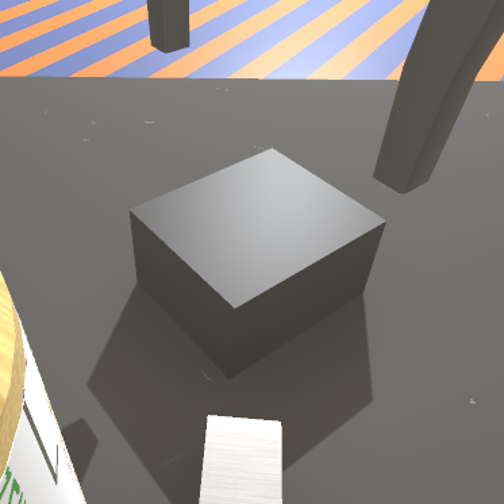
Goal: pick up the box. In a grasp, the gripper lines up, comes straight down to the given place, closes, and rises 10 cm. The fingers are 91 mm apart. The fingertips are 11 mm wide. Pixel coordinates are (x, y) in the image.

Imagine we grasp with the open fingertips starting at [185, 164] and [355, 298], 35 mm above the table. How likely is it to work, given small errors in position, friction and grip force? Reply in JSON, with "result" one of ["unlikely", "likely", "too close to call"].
{"result": "too close to call"}
